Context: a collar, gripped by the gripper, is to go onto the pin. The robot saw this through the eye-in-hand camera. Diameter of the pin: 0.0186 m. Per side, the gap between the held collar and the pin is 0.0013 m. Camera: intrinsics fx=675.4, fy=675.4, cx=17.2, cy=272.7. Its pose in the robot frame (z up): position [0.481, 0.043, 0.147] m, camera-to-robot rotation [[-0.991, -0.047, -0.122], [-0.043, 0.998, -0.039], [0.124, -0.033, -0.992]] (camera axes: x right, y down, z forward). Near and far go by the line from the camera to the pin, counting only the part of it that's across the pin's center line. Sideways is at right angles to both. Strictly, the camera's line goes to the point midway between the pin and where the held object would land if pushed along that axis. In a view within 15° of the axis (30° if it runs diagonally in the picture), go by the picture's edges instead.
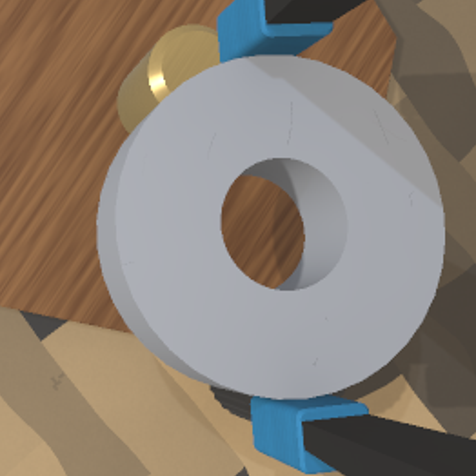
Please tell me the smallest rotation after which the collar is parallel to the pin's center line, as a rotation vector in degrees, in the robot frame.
[-2, -1, 0]
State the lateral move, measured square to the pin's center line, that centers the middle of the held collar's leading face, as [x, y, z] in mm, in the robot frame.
[7.4, -31.0, 0.0]
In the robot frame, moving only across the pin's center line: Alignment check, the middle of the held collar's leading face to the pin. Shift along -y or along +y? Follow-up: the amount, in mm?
-y, 31 mm
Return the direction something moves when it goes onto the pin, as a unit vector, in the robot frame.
[0.00, 0.00, -1.00]
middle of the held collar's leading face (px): (248, 234)
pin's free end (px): (199, 69)
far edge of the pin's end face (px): (232, 53)
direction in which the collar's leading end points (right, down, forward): [-0.11, 0.07, 0.99]
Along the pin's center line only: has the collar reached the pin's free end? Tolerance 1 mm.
no
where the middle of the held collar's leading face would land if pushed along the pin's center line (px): (232, 237)
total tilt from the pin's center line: 2 deg
